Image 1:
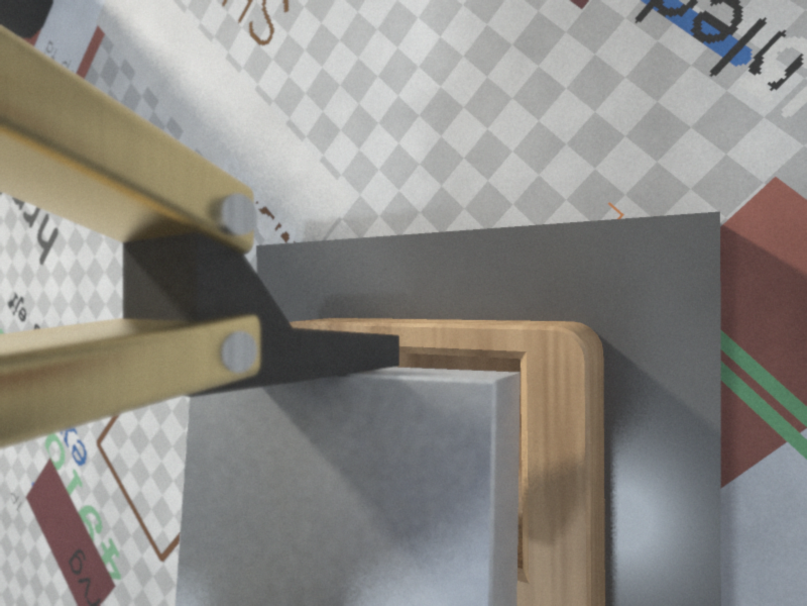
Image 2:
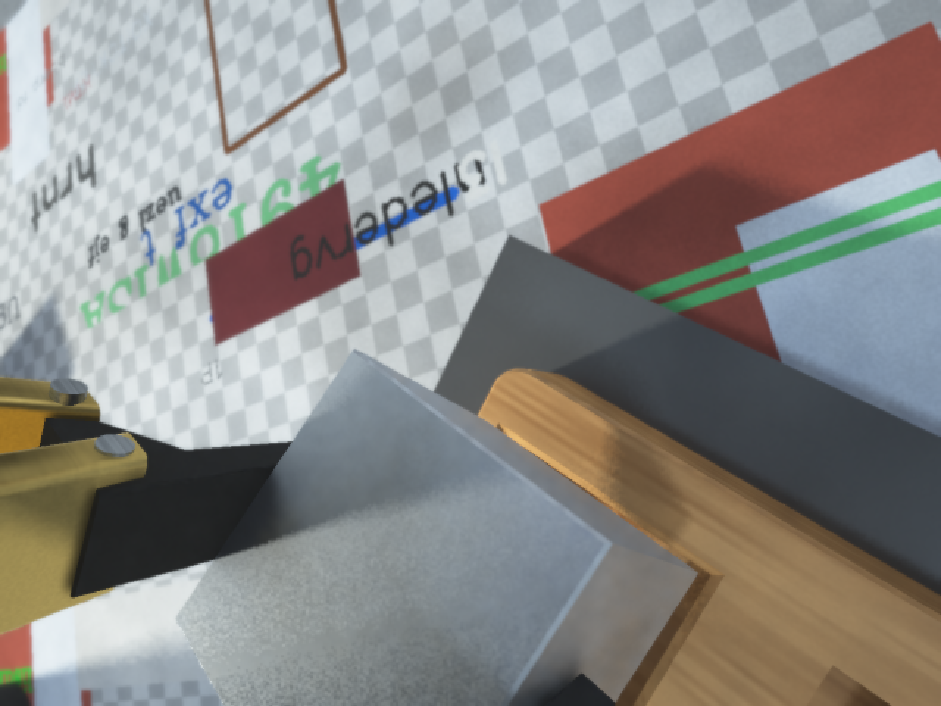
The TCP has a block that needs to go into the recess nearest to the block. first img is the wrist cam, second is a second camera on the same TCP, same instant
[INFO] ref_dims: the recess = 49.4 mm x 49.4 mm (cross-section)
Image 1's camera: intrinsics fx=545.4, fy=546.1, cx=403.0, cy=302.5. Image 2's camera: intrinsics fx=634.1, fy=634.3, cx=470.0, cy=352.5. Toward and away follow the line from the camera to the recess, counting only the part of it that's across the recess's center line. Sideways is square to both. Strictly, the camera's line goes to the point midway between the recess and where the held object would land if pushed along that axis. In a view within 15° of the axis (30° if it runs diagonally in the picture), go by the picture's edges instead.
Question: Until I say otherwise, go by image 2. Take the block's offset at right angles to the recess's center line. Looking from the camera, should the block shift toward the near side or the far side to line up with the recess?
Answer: Far side

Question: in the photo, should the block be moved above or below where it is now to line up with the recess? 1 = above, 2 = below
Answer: 2

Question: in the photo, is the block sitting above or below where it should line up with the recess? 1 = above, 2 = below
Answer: 1

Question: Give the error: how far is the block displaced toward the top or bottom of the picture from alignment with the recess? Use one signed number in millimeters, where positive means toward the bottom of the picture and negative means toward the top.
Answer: -2.7 mm

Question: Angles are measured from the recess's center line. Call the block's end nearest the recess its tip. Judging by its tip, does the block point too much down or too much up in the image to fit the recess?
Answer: down
